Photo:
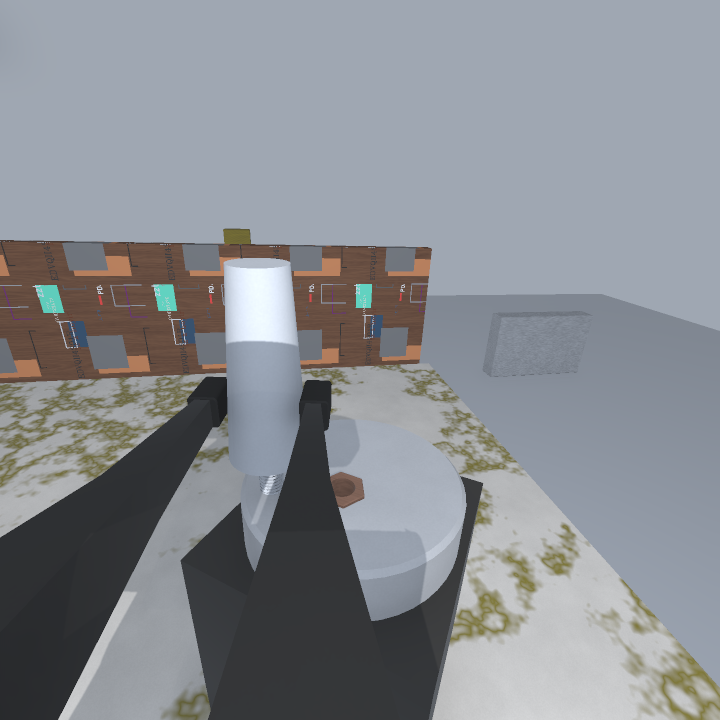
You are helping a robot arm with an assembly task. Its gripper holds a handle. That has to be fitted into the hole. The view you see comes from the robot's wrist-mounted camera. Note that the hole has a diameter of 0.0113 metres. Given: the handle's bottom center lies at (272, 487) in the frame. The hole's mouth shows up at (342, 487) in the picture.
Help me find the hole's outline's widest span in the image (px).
27

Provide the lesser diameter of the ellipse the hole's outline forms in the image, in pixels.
18

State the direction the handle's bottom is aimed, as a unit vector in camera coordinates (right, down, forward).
[-0.04, 0.92, 0.39]

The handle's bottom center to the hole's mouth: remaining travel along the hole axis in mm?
0.1 mm

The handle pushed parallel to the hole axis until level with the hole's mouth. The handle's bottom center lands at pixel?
(272, 487)

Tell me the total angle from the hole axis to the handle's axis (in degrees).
0
